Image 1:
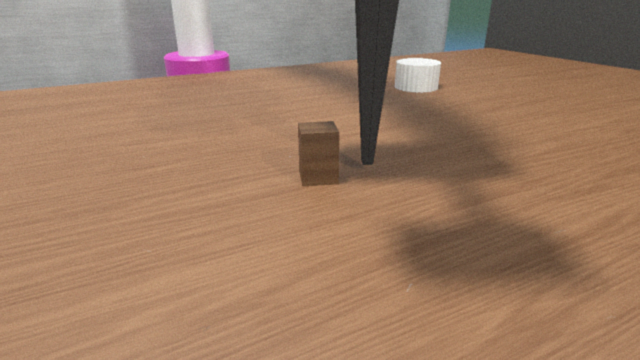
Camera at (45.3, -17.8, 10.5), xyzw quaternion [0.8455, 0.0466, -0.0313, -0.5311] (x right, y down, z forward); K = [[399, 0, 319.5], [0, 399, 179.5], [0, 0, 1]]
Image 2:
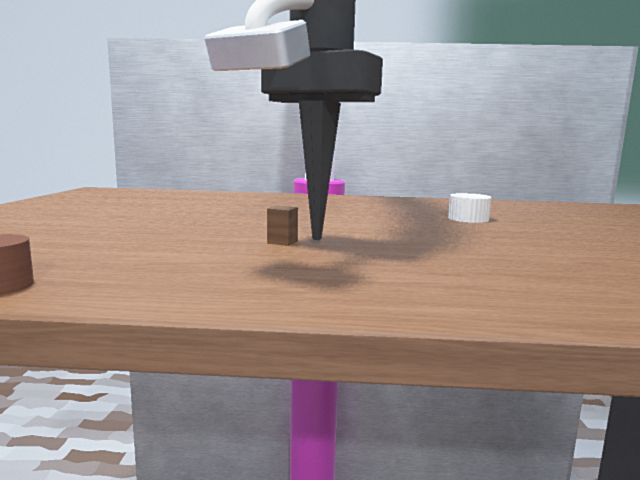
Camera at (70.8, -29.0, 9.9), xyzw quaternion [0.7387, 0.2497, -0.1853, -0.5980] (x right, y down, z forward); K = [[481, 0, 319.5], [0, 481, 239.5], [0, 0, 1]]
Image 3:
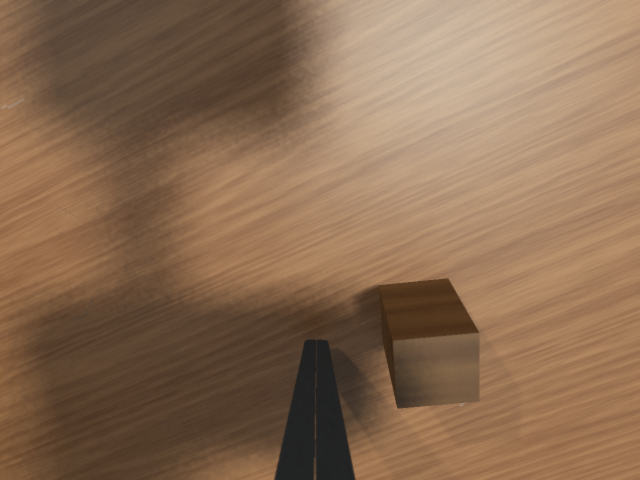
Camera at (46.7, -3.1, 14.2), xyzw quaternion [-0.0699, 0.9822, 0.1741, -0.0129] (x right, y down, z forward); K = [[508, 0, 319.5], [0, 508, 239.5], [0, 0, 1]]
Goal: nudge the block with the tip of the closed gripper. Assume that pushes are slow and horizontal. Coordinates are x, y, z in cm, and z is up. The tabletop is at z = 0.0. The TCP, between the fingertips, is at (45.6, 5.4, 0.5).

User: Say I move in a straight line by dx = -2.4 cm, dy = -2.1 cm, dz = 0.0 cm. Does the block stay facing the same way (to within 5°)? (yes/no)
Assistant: no

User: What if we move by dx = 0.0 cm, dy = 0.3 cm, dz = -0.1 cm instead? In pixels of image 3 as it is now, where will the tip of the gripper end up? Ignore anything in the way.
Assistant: (315, 351)
